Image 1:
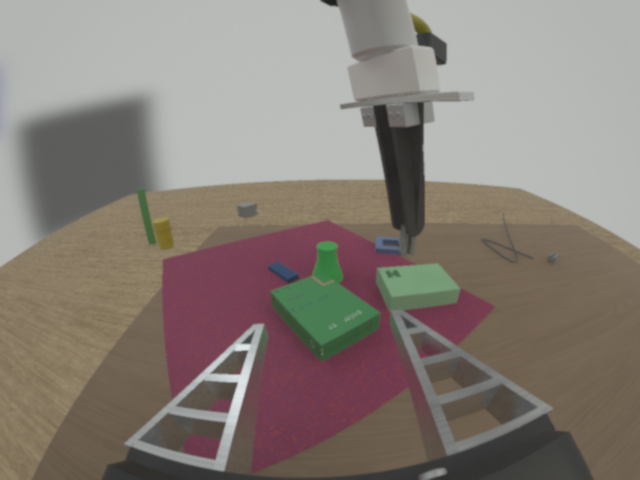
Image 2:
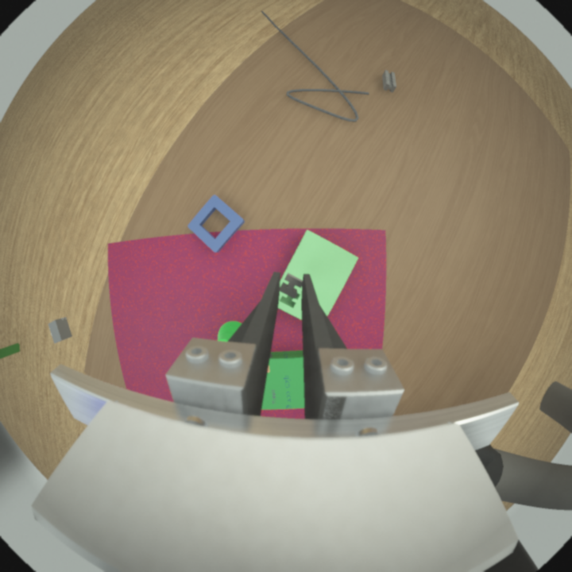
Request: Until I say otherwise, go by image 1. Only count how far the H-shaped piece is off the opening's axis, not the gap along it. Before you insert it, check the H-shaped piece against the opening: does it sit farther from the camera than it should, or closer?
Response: Farther
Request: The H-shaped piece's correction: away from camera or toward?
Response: Toward the camera.
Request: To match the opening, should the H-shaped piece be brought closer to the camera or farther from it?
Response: Closer
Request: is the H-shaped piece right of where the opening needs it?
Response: yes
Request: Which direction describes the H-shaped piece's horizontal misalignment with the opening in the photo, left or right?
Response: Right
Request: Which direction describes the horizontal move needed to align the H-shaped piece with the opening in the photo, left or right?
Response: Left
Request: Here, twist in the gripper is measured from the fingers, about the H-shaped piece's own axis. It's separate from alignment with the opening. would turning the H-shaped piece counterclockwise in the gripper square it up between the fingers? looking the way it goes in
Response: yes
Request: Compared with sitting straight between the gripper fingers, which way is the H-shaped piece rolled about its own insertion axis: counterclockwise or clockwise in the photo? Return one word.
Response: clockwise
